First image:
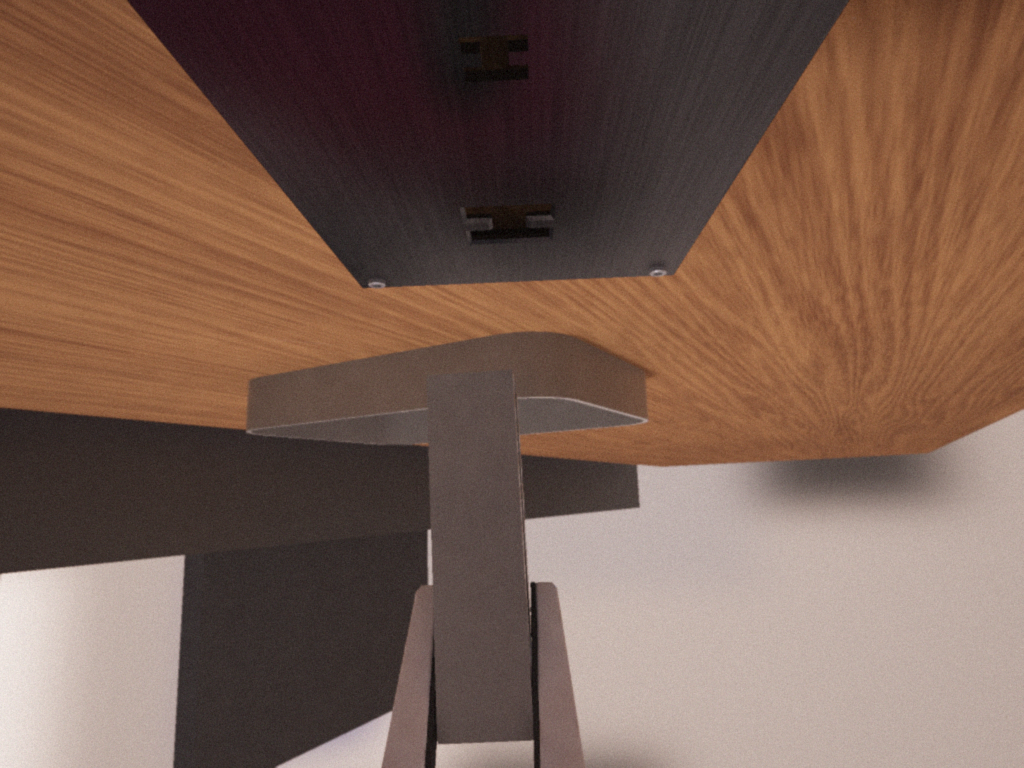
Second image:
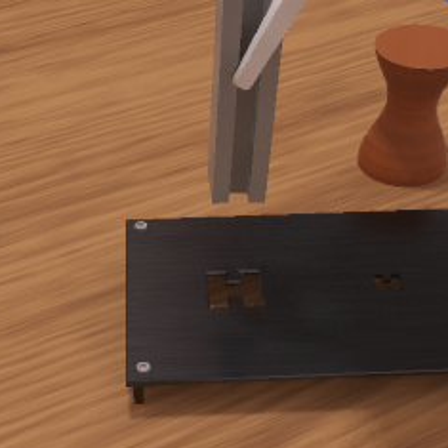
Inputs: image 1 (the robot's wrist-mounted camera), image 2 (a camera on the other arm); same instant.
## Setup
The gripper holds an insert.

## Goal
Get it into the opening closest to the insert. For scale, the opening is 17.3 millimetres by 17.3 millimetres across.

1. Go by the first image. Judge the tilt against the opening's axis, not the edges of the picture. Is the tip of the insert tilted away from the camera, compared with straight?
Yes

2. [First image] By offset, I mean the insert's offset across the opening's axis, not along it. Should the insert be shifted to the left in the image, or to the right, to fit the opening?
It should be shifted to the right.
